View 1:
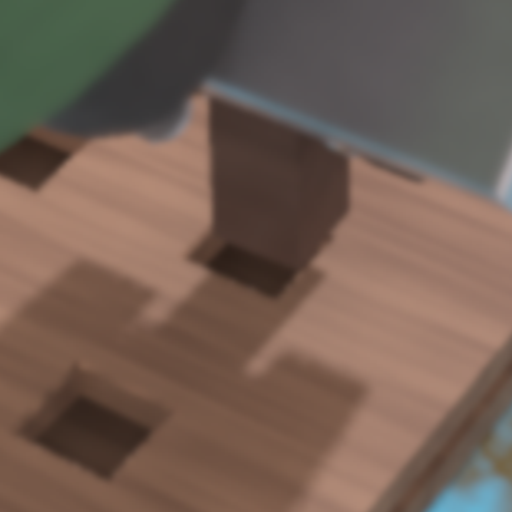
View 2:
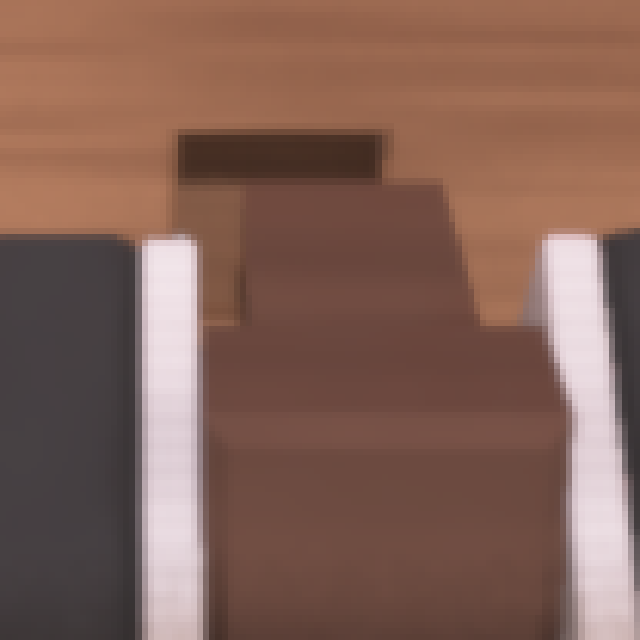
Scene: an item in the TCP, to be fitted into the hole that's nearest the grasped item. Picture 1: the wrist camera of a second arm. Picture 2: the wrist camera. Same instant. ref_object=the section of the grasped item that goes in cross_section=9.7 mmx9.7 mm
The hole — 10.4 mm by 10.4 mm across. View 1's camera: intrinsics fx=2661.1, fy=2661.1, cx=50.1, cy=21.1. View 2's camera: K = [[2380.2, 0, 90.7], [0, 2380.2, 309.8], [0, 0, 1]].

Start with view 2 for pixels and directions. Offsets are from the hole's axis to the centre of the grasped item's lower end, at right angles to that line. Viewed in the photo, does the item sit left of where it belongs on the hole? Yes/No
No

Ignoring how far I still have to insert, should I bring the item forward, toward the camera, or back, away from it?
I should bring it forward.

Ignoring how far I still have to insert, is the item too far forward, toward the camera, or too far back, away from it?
It's too far back.

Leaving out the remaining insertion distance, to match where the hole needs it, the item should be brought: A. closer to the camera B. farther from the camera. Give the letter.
A

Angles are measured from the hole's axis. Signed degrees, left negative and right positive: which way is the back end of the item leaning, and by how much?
-1.8°

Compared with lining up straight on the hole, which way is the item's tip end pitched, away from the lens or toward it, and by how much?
Toward the lens, 1.6°
